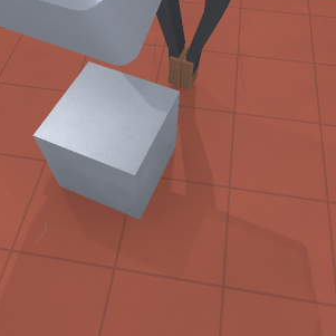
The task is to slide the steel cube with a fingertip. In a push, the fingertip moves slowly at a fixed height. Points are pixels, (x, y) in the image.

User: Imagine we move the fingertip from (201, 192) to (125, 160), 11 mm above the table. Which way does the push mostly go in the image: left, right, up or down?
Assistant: left

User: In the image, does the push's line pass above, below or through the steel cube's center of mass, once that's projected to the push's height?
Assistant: Through it

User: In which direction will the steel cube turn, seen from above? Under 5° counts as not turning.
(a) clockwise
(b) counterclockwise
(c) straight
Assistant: c
